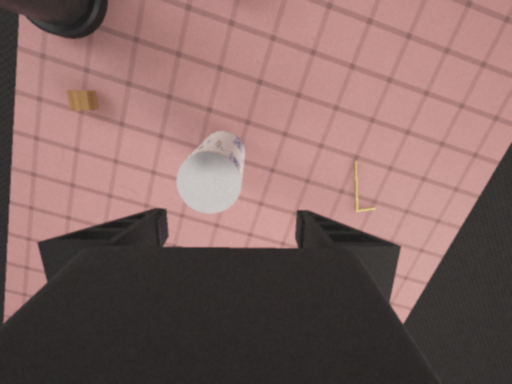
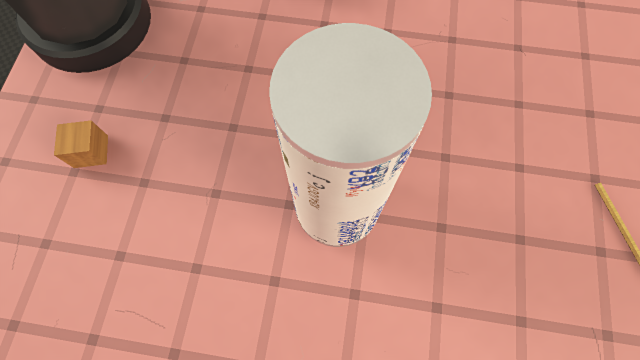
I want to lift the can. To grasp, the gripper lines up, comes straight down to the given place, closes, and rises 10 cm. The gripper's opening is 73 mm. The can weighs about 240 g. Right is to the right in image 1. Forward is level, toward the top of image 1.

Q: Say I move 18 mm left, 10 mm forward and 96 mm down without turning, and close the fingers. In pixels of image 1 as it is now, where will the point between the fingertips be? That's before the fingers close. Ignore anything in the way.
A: [218, 166]

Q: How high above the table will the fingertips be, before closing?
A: 115 mm

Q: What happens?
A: It's held firmly, and lifts cleanly.

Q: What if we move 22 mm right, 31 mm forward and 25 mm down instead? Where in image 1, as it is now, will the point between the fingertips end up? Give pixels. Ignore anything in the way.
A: [268, 159]

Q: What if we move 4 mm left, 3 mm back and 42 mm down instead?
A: [230, 201]

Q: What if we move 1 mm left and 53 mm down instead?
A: [234, 193]

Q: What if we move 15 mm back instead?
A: [232, 246]
